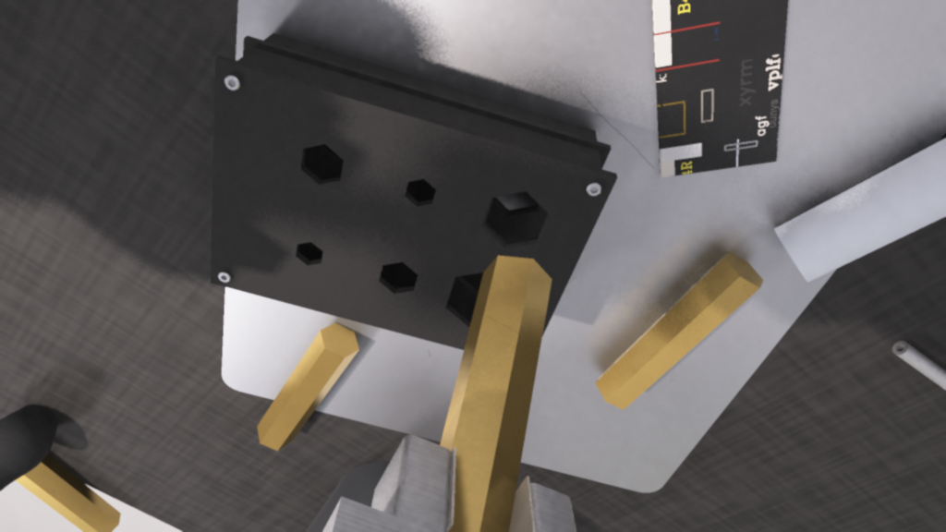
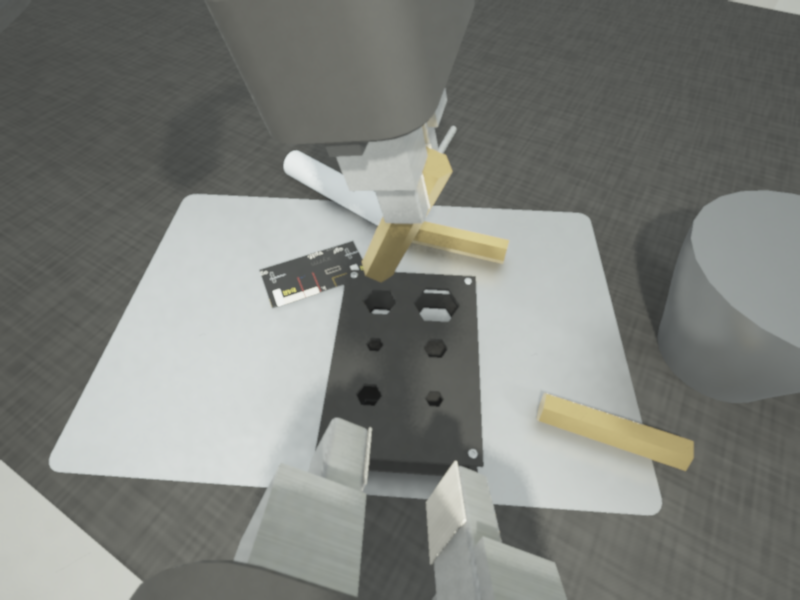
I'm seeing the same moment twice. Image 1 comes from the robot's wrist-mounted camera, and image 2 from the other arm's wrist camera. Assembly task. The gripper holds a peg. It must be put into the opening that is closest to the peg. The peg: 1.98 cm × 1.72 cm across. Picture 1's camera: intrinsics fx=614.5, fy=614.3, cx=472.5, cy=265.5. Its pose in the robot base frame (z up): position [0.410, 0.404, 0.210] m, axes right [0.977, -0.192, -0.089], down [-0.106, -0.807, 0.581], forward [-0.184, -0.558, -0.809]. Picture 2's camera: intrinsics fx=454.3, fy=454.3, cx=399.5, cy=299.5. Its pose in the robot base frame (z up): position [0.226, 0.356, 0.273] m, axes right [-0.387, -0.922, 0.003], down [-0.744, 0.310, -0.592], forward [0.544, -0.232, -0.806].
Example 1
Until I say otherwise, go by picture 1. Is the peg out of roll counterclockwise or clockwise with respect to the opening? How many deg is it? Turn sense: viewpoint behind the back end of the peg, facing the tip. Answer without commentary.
Clockwise, 10°
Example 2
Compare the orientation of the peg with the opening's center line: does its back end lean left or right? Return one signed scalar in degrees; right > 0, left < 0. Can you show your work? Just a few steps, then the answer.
Tip at (517, 275)
50 mm back along its center line: (482, 442)
If it were straight, that would be at (510, 410)
The difference has a component of 27.2 px left
At about 4.35 px/mm, that's 27.2 / 4.35 = 6.3 mm
Its back end leans asin(6.3 / 50) = 7° that way, so its tip points right
Answer: -7
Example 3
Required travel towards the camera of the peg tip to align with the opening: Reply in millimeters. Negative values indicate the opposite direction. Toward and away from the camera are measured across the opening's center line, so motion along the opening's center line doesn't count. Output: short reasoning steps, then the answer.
Picture 1: tip at (517, 275), opening at (515, 220)
Picture 2: tip at (377, 268), opening at (379, 300)
Let g be the gap along the axis, d the offset away from picture 1's camera, and s the offset to the right in picture 1
s ≈ 1.5 mm
In picture 1 it looks 15.7 mm out along the axis: 0.52 g + 0.85 d - 0.01 s = 15.7
In picture 2 it looks -0.3 mm across the axis (right is positive): 0.99 d - 0.13 s = -0.3
Solving: g = 30.4 mm, d = -0.1 mm
Answer: -0.1
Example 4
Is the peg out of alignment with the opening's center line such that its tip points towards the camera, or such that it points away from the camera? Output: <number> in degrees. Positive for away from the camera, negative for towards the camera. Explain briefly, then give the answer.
Tip at (517, 275)
50 mm back along its center line: (482, 442)
If it were straight, that would be at (510, 410)
The difference has a component of 43.8 px away from the camera
At about 2.87 px/mm, that's 43.8 / 2.87 = 15.3 mm
Its back end leans asin(15.3 / 50) = 18° that way, so its tip points towards the camera
Answer: -18
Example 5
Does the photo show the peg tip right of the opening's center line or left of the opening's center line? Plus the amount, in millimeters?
Right, 1.5 mm
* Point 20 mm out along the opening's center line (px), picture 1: (513, 255)
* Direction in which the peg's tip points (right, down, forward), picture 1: [0.21, -0.79, 0.58]
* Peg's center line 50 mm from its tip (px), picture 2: (406, 211)
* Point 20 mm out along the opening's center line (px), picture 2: (378, 281)
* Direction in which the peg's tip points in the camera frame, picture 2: [-0.33, 0.51, 0.80]
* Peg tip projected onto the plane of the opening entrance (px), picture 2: (379, 299)
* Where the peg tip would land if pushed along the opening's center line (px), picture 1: (520, 220)
